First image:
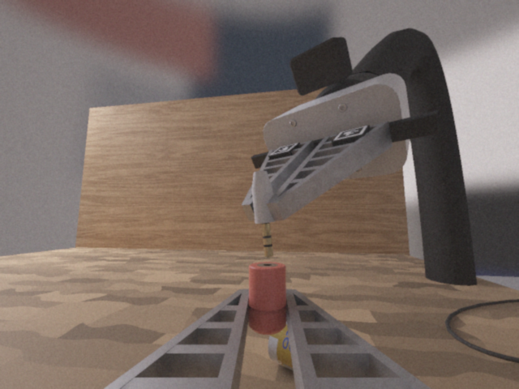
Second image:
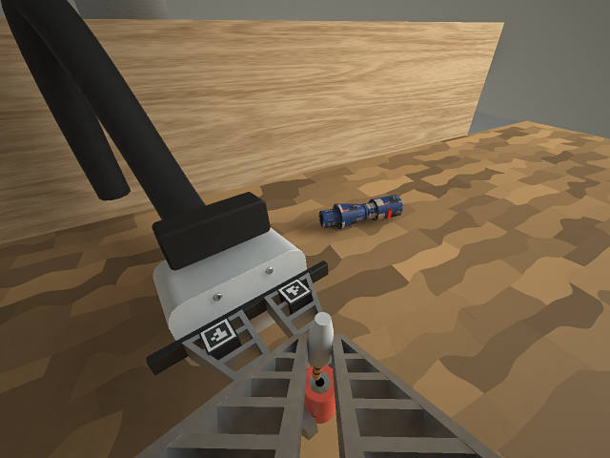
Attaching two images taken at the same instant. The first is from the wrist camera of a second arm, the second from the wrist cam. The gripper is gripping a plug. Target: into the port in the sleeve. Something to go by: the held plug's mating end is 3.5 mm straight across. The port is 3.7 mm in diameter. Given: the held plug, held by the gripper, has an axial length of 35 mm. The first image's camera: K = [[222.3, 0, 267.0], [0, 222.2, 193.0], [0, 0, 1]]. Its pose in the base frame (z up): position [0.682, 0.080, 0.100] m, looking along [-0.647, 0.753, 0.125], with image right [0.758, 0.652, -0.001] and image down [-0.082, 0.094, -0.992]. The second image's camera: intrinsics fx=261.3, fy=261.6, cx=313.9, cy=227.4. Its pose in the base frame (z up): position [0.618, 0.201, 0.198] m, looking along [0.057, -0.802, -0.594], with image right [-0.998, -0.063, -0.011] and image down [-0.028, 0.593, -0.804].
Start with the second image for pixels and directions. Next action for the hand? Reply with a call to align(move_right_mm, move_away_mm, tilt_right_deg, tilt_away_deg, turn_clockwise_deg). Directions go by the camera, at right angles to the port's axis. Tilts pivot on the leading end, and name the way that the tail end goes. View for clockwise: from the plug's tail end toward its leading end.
align(1.4, -0.7, -4, -5, 0)
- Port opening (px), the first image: (267, 265)
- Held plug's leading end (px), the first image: (269, 256)
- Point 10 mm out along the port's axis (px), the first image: (267, 240)
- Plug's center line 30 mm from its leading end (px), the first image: (261, 184)
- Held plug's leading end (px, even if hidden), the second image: (316, 376)
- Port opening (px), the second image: (319, 382)
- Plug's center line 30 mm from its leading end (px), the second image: (321, 328)
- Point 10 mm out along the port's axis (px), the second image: (319, 370)
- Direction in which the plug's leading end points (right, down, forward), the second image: [-0.06, 0.85, 0.52]
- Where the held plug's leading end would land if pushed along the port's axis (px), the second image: (316, 380)
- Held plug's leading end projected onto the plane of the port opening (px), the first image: (269, 265)
